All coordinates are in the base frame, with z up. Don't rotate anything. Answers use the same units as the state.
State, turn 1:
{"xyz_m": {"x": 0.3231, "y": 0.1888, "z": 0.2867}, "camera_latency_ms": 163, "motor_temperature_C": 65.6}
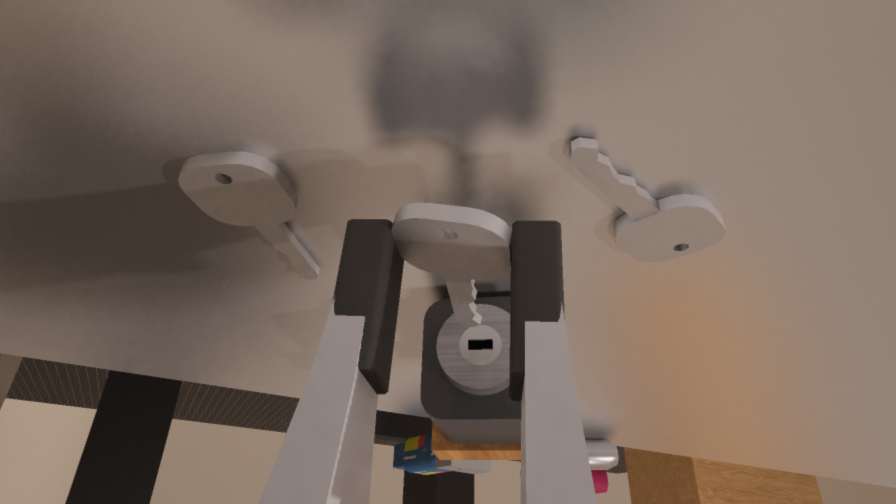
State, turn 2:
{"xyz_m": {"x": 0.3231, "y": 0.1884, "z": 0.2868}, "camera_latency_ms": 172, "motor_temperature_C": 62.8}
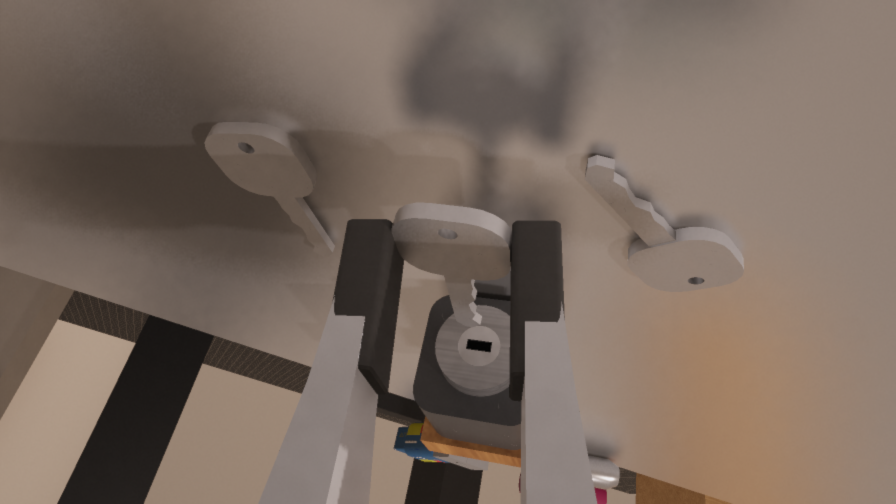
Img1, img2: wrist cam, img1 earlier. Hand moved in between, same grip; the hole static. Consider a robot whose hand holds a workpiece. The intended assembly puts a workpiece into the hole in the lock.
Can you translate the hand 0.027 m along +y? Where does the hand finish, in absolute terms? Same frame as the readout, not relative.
{"x": 0.3231, "y": 0.2154, "z": 0.2868}
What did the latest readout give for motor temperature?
62.8 C
